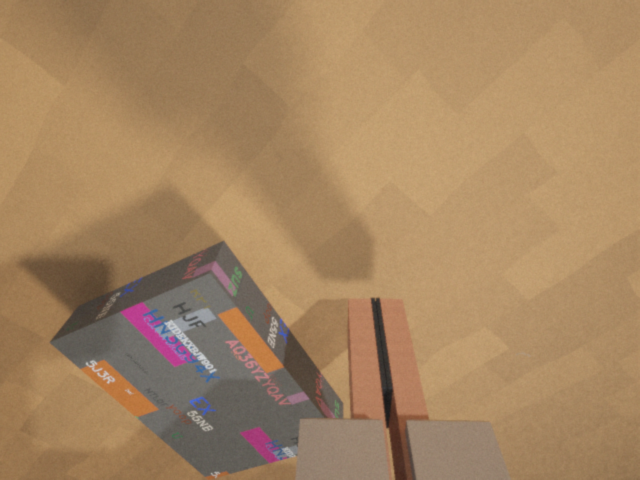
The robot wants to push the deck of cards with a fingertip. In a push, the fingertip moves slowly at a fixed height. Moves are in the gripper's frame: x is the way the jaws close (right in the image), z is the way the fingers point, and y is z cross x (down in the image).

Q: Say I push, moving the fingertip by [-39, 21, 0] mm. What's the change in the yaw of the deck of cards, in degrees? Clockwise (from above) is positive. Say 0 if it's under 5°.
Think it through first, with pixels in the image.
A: The push goes from [373, 316] to [252, 362].
In the image, it goes mostly left.
The center of mass is at [215, 376]. Projected to the push's height, it's at [213, 382].
The push's line passes through the center of mass.
Pushing left, through the center of mass, slides it with almost no turn.
Answer: 0

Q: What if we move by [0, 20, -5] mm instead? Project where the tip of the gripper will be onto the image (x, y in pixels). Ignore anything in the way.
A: [372, 376]
